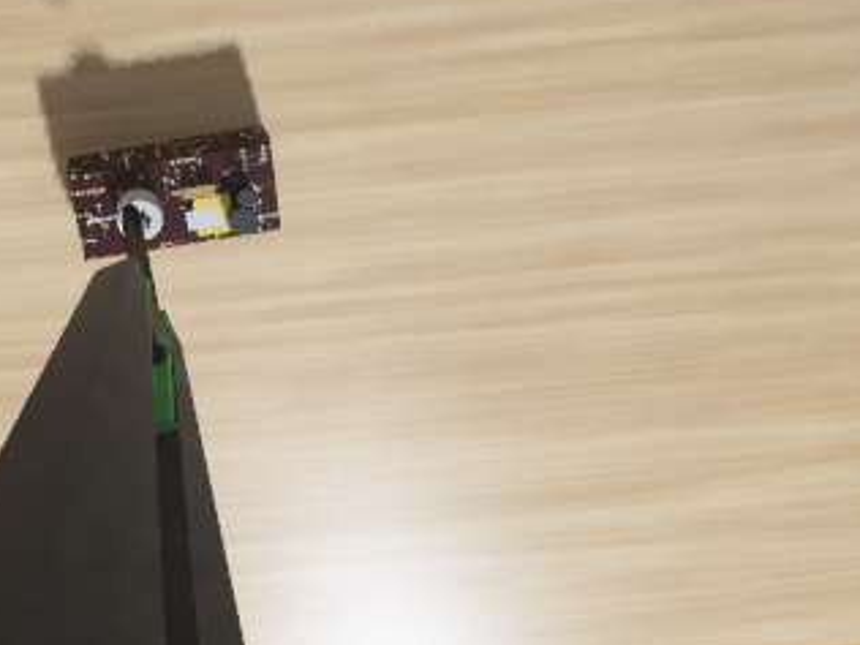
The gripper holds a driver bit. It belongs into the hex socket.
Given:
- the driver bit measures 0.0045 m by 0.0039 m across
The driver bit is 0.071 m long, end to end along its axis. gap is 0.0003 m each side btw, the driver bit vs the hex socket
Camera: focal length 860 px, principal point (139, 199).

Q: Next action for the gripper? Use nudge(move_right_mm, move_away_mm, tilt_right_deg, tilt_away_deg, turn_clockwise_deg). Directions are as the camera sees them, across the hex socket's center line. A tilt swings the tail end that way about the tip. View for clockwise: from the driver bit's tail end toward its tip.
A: nudge(2.2, 5.3, -2, 5, 16)
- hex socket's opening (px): (139, 220)
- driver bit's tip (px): (129, 211)
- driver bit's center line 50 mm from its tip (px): (144, 298)
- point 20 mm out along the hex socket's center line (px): (141, 256)
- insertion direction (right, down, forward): [-0.02, -0.37, 0.93]
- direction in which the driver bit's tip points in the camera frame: [-0.06, -0.28, 0.96]
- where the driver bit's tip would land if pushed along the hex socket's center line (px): (129, 200)
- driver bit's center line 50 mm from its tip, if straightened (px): (133, 323)
